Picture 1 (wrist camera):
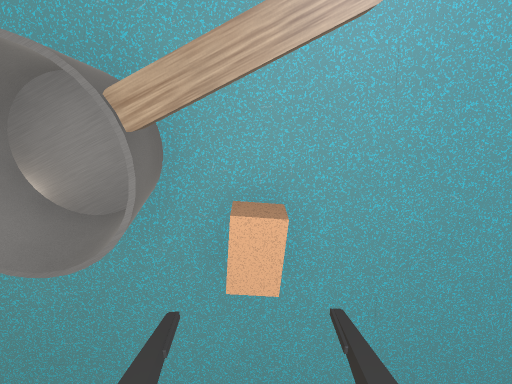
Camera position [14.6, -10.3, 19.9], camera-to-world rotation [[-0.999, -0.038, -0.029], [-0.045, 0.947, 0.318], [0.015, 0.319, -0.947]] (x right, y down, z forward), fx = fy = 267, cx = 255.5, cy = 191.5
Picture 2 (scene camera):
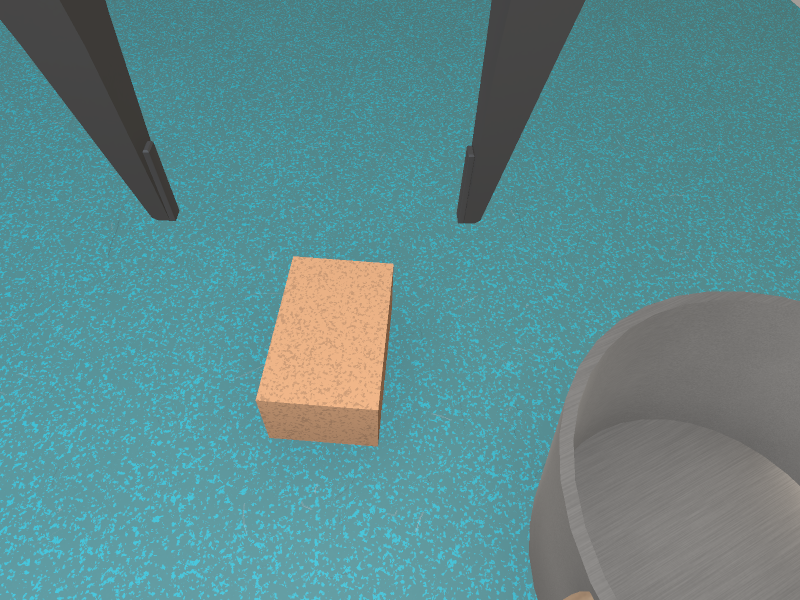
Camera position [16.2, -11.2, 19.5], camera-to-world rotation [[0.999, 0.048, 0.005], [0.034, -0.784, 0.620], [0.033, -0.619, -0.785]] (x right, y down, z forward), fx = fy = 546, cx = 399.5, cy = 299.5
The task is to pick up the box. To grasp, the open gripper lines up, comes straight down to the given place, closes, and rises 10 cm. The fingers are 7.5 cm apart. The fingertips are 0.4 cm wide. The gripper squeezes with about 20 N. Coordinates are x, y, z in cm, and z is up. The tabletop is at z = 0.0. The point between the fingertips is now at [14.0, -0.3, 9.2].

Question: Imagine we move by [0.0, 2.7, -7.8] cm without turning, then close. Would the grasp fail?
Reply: No
